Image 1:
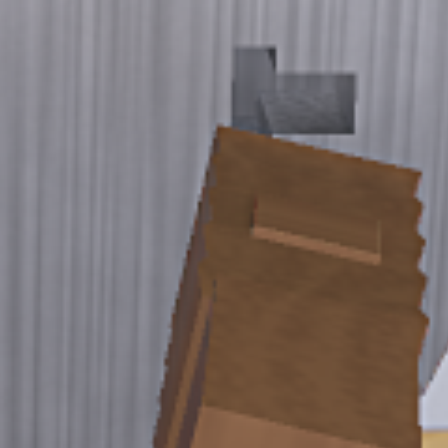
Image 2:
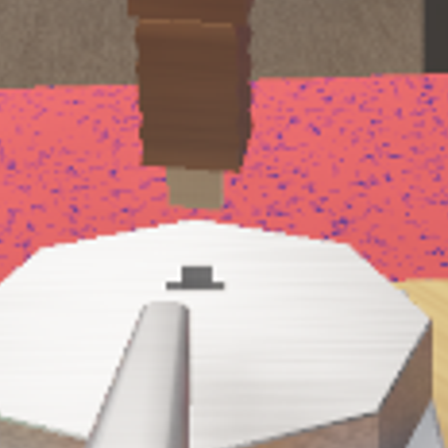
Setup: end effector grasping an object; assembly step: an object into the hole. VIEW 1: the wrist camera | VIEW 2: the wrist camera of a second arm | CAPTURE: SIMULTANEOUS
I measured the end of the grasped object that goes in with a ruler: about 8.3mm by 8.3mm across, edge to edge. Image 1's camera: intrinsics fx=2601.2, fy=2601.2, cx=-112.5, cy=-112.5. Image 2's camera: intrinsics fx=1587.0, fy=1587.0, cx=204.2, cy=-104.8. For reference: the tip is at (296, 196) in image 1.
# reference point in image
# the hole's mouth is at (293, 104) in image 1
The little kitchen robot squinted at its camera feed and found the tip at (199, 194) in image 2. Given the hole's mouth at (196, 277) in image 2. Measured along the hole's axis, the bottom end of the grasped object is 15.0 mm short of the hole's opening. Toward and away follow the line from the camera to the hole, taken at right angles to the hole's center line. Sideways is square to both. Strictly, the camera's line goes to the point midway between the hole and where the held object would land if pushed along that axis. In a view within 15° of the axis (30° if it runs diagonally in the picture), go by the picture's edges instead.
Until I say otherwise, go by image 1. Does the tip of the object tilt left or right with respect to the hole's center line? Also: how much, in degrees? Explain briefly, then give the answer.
Tip at (296, 196)
30 mm back along its center line: (284, 403)
If it were straight, that would be at (373, 408)
The difference has a component of 81.1 px left
At about 17.04 px/mm, that's 81.1 / 17.04 = 4.8 mm
Its back end leans asin(4.8 / 30) = 9° that way, so its tip points right
So: 9° right
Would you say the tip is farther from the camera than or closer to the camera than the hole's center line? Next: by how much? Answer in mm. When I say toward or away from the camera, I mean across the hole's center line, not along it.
0.0 mm
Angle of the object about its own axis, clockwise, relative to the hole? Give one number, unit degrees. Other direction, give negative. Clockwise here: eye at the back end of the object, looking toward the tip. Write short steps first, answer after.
Across its tip, its midline runs from (241, 183) to (352, 209)
Matched to the hole, that would run from (240, 192) to (354, 200)
So it's rolled about 10° clockwise
So: 10
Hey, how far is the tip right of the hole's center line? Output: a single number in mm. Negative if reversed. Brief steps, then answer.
Tip at (296, 196), hole at (293, 104)
Gap along the axis ≈ 15.0 mm
Pushed straight in, it lands at (267, 113)
Its miss has a component of 28.1 px left
Scale that way ≈ 13.36 px/mm
Offset = 28.1 / 13.36 = 2.1 mm
So: -2.1
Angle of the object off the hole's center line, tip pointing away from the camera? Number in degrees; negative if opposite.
4
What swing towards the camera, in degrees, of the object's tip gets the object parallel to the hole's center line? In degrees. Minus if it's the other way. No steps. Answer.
4
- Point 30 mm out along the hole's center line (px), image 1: (362, 282)
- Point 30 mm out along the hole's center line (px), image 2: (192, 97)
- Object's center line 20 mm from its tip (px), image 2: (196, 80)
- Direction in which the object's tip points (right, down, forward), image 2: [0.02, 0.92, 0.39]
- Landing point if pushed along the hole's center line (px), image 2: (201, 283)
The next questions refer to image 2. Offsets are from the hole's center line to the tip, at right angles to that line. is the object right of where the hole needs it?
yes
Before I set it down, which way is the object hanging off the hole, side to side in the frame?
Right
